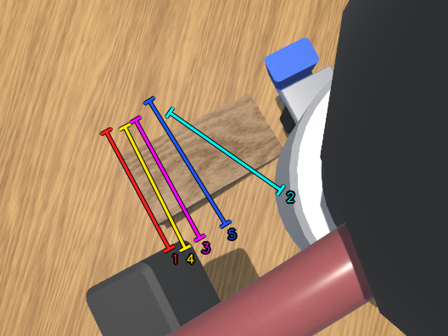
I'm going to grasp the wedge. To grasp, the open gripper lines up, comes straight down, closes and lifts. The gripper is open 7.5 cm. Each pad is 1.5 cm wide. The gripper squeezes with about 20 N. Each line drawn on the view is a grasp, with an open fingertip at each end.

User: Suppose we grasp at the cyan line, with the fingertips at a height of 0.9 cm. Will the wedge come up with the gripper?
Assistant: No
